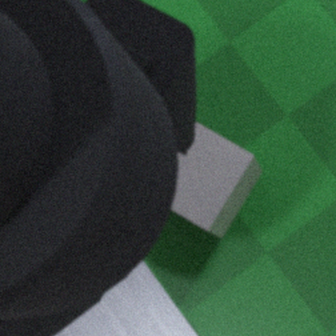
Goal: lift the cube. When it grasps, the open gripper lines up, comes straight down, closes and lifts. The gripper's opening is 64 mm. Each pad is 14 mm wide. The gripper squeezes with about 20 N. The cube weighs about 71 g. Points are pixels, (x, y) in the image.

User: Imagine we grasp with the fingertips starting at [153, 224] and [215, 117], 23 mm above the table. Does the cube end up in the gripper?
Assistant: Yes
